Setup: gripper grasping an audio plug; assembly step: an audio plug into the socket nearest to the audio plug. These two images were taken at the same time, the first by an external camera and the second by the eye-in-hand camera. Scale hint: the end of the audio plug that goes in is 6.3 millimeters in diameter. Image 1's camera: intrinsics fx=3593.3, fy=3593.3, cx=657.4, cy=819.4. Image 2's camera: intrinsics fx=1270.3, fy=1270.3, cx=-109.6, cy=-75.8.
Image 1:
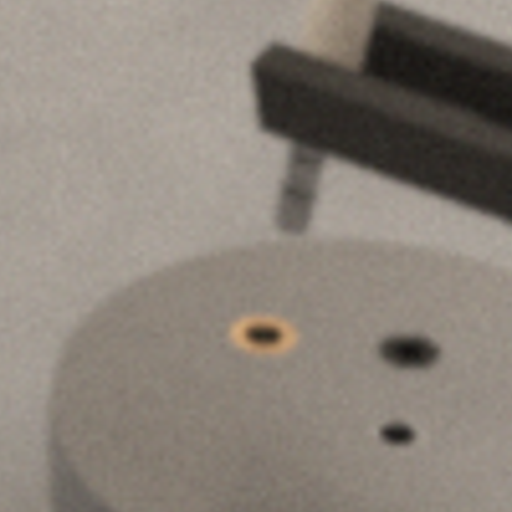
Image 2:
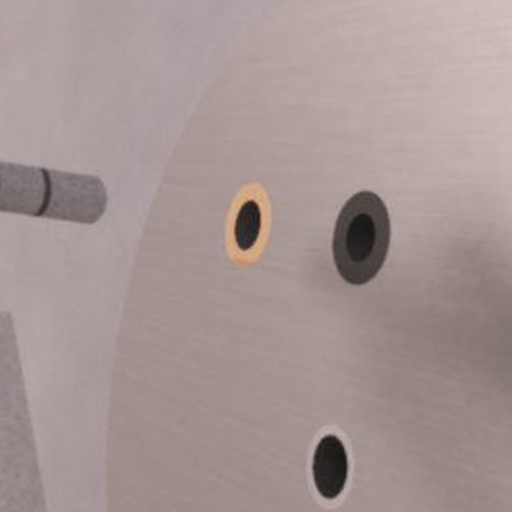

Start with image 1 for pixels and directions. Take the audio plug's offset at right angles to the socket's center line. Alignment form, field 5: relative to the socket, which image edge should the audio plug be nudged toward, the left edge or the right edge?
Left edge
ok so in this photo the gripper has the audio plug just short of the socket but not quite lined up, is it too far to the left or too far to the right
too far to the right
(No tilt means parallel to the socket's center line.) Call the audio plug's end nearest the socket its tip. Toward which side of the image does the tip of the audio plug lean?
Left
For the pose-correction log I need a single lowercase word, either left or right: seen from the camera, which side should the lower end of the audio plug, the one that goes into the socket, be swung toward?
right
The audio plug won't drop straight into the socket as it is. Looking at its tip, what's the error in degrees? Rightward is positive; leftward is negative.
-7°
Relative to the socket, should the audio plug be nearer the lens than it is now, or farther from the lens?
Farther
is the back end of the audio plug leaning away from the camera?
no
